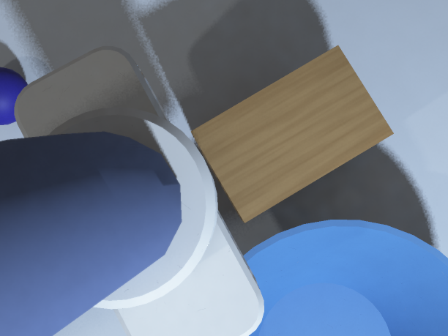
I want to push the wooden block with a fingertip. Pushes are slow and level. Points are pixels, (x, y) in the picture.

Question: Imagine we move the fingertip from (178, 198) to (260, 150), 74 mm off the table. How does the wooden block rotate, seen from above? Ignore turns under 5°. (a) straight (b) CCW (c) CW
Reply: a
